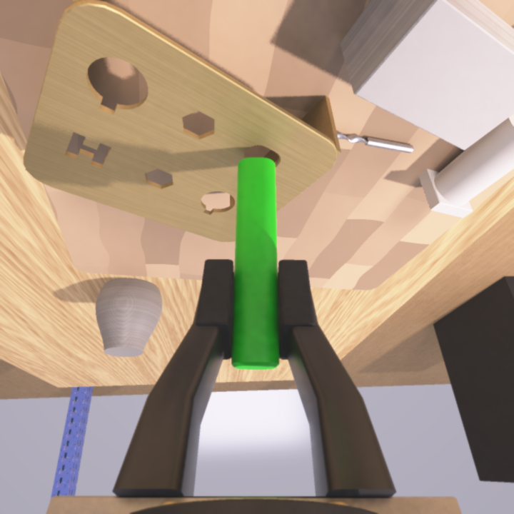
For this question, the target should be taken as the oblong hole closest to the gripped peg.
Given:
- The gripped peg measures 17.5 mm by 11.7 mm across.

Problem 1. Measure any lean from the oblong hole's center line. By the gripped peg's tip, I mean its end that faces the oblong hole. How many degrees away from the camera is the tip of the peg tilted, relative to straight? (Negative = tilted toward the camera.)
-5°

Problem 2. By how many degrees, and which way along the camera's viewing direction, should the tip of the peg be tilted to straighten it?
5° away from the camera

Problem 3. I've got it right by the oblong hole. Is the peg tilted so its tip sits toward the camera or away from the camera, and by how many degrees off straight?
Tip toward the camera, 5°

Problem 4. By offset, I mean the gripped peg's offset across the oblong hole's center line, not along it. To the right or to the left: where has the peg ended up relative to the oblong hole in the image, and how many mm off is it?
To the left, 2.9 mm

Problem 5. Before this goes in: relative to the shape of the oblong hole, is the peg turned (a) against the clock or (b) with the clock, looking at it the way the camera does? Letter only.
a

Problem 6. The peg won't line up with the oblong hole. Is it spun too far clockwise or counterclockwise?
It's spun 36° too far counterclockwise.

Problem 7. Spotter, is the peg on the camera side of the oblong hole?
Yes

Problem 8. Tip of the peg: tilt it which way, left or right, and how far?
3° to the left

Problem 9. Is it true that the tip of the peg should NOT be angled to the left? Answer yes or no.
no

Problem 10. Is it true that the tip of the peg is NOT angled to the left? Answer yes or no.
yes
